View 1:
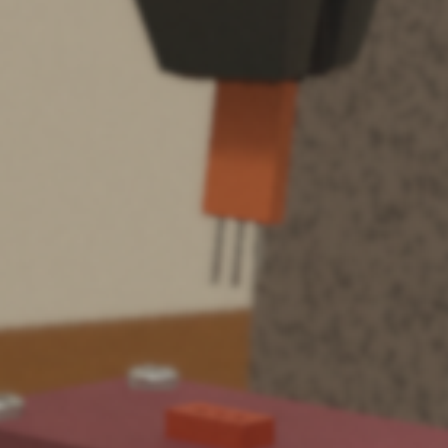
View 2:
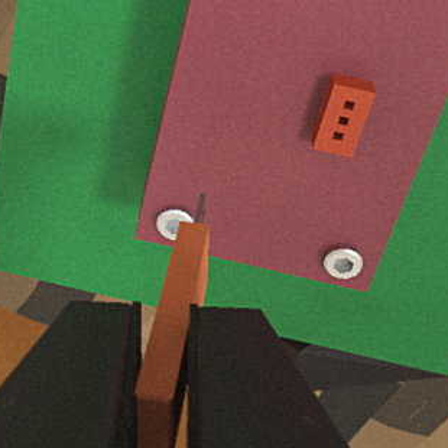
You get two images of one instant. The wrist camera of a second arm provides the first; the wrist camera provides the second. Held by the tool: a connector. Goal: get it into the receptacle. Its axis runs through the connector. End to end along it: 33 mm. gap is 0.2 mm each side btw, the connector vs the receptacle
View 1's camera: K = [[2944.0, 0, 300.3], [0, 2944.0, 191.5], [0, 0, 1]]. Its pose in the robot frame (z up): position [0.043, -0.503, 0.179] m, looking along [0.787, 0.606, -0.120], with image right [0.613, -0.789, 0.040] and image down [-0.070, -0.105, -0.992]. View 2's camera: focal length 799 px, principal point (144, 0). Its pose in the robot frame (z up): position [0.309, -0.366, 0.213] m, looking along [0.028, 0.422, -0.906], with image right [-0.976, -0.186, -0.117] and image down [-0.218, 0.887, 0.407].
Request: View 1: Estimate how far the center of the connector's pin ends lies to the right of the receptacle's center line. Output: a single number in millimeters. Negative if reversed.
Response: +1.0

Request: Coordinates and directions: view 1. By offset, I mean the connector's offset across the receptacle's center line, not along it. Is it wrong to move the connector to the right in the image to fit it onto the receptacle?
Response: Yes

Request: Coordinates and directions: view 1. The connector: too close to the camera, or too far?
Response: Too far

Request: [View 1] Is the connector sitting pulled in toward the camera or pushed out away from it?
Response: Pushed out away from the camera, 20.2 mm.

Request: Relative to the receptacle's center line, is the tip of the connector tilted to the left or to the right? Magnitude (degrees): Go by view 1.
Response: 4.0° left

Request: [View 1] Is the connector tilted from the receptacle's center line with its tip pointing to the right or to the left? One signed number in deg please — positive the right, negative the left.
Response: -4.0

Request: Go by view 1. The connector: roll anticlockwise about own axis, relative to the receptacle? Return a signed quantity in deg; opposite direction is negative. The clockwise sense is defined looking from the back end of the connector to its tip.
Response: +11.2

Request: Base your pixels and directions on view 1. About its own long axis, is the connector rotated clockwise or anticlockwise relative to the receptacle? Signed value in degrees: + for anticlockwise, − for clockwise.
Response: +11.2

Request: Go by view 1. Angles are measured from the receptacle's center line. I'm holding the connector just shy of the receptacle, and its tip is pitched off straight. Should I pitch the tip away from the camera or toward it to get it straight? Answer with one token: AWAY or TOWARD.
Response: AWAY

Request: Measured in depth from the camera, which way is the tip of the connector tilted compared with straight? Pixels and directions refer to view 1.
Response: Toward the camera
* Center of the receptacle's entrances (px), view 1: (220, 413)
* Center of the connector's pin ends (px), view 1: (234, 287)
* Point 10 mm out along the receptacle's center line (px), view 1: (223, 319)
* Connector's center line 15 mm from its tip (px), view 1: (248, 154)
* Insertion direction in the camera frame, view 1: [-0.04, 0.99, 0.12]
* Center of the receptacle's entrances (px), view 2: (343, 121)
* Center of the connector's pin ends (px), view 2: (202, 211)
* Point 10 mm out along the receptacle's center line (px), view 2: (352, 165)
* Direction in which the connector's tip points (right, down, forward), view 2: [0.20, -0.37, 0.91]
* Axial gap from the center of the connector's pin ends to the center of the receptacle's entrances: 10.3 mm
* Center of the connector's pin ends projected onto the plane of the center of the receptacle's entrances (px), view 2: (206, 164)
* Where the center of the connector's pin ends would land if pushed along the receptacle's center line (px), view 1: (230, 378)

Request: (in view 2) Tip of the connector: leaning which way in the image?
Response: Right

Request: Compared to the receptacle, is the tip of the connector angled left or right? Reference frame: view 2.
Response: Right.
